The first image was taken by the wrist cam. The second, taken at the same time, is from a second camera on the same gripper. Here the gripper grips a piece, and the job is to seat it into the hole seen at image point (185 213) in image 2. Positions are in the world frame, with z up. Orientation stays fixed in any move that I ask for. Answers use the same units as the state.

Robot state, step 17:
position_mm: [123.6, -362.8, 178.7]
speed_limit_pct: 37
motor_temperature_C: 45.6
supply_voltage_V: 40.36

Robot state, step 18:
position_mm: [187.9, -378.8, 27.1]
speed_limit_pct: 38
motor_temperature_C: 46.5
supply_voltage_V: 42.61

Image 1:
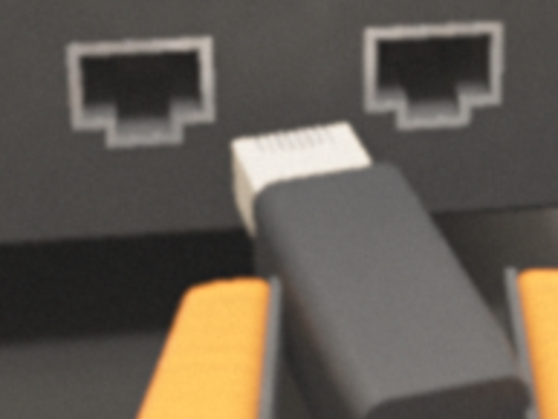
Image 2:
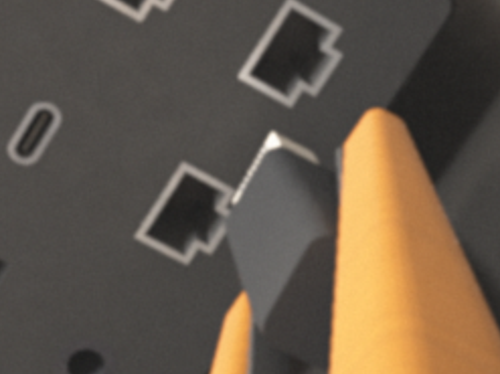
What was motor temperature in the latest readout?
46.5 C
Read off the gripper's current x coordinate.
187.9 mm
